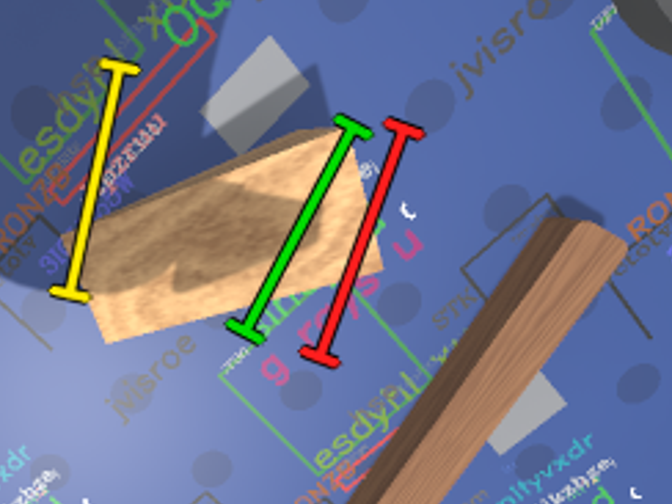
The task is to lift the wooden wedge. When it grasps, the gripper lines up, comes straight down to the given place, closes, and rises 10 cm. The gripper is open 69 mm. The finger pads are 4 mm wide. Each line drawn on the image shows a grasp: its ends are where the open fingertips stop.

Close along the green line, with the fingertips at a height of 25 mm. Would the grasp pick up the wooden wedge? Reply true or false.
false
